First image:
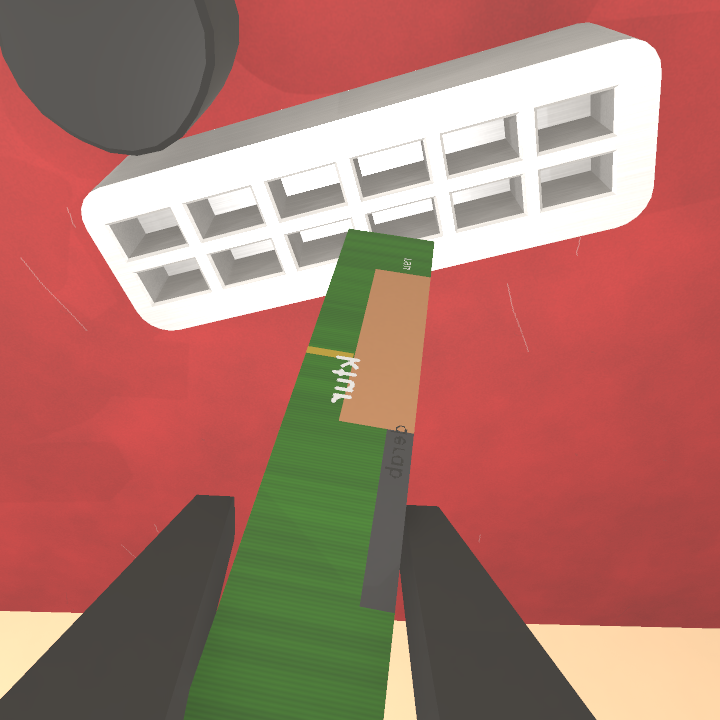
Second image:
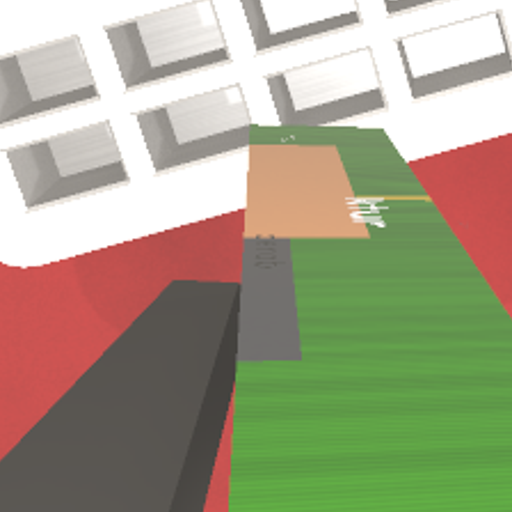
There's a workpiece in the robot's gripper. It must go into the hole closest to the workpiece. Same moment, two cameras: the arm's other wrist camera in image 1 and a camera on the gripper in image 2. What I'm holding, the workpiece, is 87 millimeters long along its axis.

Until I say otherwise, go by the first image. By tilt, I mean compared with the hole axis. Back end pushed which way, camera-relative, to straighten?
Toward the camera.

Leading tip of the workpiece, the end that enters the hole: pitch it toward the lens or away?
Away

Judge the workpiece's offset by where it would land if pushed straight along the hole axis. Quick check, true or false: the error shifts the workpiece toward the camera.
False

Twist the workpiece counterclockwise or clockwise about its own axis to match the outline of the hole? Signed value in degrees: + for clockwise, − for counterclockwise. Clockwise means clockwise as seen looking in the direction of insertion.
-20

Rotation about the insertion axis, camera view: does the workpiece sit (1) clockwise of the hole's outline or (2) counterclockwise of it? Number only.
1

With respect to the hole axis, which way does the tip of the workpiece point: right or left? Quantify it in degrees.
10° right

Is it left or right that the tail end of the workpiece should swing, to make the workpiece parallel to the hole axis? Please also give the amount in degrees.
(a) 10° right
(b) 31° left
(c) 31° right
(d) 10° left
a
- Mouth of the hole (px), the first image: [392, 170]
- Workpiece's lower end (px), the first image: [388, 254]
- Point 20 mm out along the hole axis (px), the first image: [396, 200]
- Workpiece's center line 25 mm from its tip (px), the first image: [371, 334]
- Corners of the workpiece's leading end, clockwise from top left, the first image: [348, 227], [434, 240], [427, 279], [346, 266]
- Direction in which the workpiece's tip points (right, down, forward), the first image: [0.15, -0.67, 0.73]
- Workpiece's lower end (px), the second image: [315, 160]
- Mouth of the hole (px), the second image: [325, 94]
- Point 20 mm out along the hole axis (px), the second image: [312, 125]
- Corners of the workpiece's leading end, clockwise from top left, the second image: [250, 124], [382, 127], [378, 194], [247, 193]
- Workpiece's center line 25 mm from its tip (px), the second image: [329, 213]
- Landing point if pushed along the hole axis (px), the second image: [342, 83]
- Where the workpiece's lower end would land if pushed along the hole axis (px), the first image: [380, 178]
